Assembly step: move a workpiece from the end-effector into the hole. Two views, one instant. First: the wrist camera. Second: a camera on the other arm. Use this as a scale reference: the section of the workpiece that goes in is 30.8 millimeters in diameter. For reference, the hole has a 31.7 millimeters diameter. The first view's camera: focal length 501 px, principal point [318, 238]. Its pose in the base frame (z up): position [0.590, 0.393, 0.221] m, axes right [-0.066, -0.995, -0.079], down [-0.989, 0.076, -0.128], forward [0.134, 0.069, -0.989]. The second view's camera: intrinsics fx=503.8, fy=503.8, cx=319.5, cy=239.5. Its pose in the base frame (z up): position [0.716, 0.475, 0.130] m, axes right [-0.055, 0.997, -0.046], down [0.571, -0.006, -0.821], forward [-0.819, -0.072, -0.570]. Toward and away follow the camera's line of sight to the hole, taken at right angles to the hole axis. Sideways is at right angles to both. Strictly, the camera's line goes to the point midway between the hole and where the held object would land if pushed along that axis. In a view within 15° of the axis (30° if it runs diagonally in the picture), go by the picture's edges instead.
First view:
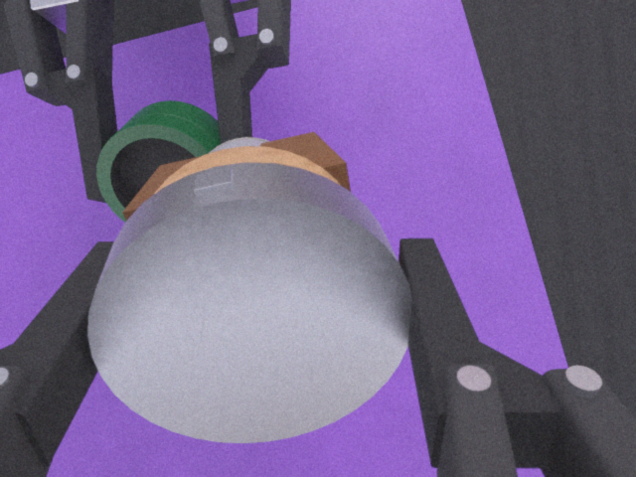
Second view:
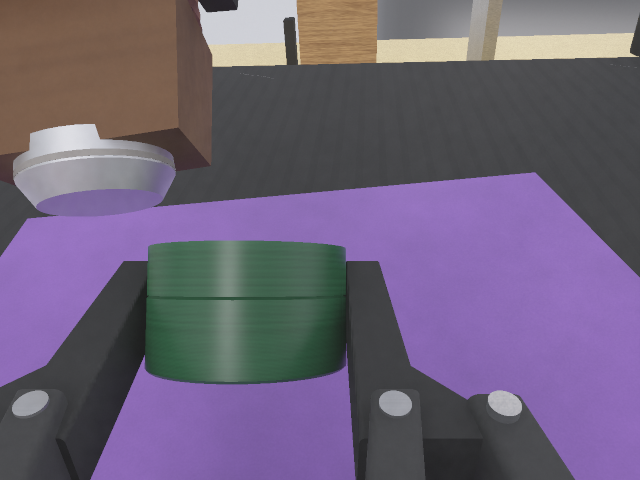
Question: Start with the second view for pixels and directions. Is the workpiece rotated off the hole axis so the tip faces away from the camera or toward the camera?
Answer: toward
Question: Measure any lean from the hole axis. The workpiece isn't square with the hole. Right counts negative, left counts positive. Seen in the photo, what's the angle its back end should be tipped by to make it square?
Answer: -8°
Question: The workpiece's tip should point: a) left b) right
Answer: a
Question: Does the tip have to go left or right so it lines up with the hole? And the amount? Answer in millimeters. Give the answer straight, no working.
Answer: 29.8 mm right
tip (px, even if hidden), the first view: [249, 180]
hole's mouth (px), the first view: [160, 185]
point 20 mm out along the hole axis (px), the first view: [140, 216]
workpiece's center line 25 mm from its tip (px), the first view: [251, 223]
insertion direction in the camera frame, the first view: [0.02, -0.54, 0.84]
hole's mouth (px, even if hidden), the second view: [249, 248]
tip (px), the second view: [102, 204]
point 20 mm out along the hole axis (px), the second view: [250, 154]
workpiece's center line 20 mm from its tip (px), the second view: [92, 112]
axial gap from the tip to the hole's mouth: 9.3 mm
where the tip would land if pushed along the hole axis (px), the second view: [100, 248]
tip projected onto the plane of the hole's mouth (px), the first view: [253, 167]
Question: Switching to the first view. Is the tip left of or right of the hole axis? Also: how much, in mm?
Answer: 23.2 mm right
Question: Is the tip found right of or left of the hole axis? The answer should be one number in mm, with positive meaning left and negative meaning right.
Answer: -23.2
